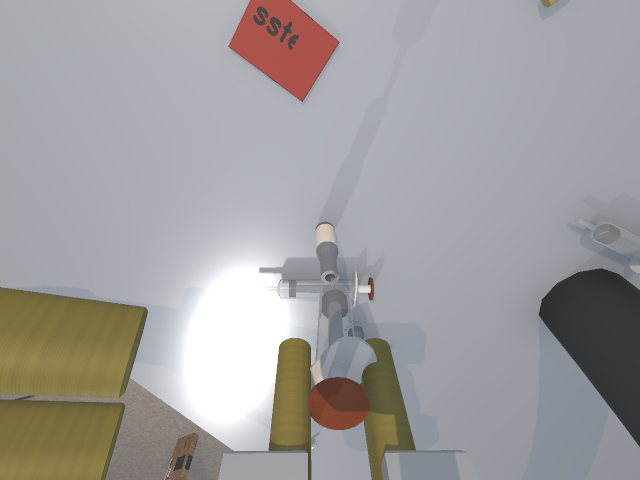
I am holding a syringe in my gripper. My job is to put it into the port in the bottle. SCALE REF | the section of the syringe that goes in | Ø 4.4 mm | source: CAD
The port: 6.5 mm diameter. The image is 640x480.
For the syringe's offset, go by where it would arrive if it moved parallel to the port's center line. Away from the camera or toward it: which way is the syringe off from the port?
away
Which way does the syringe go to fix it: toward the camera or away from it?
Toward the camera, 1.7 mm.
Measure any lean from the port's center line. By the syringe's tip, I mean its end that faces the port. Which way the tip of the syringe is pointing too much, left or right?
It points too much to the right.
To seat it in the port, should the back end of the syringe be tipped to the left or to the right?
right
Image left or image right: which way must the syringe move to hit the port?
Image left
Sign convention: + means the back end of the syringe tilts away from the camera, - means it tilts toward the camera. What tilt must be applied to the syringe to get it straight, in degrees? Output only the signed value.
+14
